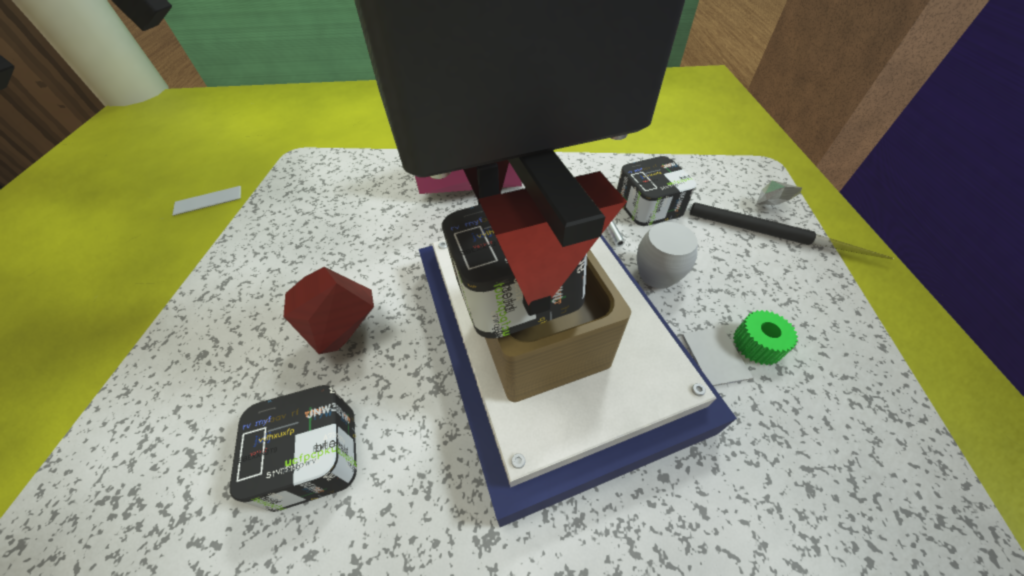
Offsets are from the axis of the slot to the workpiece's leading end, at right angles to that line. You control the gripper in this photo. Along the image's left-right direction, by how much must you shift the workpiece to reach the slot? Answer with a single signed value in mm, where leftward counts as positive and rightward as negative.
-10.8 mm

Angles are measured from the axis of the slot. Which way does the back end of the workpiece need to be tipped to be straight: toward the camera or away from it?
The back end needs to be tipped toward the camera.

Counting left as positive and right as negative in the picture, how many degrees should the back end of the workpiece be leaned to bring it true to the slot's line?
-4°

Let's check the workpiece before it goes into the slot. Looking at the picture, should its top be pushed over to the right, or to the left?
Right

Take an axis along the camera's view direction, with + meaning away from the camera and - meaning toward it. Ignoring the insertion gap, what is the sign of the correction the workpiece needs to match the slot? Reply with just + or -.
+
